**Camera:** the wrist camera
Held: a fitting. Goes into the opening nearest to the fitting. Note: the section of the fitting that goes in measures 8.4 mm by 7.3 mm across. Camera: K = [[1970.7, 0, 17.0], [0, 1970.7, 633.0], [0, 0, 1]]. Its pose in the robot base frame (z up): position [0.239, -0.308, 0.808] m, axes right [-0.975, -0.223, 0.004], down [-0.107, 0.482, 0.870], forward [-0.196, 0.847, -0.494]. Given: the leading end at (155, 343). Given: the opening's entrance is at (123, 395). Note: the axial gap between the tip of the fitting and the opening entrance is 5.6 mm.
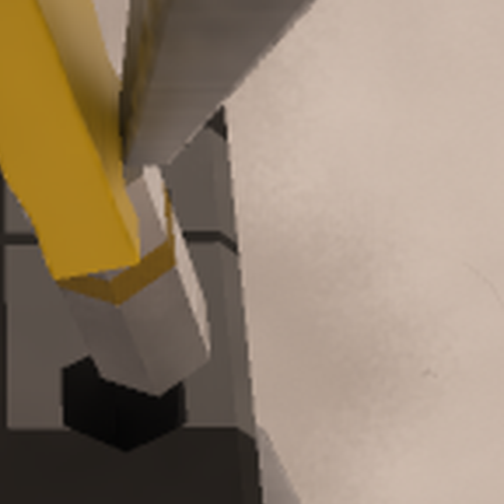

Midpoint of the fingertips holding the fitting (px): (0, 137)
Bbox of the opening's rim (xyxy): [61, 343, 186, 449]
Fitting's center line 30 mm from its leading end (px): (37, 58)
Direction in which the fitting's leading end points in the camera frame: [0.27, 0.37, 0.89]
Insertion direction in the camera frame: [0.00, 0.52, 0.85]
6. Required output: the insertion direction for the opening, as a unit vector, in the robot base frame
[-0.23, 0.97, 0.03]
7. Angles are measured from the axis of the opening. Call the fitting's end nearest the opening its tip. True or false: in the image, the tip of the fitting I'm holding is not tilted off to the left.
True
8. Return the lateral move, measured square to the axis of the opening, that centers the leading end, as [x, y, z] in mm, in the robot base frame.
[1.8, 0.4, -0.1]
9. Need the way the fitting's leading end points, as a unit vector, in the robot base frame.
[-0.47, 0.87, -0.12]
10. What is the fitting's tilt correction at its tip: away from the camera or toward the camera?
The tip needs 10.4° toward the camera.
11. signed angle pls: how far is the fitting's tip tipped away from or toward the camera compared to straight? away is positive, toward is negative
+10.4°
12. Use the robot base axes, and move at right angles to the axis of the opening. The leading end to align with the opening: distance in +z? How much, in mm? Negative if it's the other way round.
0
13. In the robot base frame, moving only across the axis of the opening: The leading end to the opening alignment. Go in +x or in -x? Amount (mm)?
+x, 2 mm
